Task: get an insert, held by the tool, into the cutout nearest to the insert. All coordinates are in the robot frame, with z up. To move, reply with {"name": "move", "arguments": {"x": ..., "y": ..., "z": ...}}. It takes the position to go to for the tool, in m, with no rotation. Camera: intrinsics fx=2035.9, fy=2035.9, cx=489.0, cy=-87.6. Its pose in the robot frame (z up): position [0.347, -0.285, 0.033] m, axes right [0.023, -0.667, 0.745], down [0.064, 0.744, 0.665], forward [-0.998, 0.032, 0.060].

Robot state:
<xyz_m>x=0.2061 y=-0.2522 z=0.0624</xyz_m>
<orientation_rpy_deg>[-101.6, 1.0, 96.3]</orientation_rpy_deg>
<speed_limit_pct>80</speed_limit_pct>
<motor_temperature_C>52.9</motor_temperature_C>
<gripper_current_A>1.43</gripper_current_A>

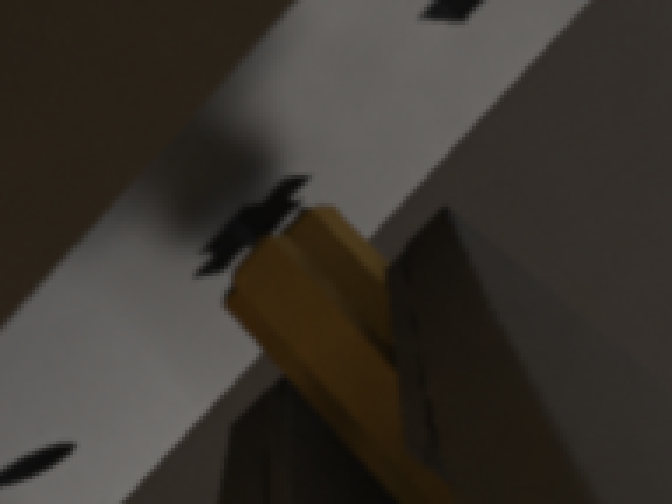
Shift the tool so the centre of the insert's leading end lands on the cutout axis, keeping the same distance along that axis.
{"name": "move", "arguments": {"x": 0.2061, "y": -0.2522, "z": 0.0624}}
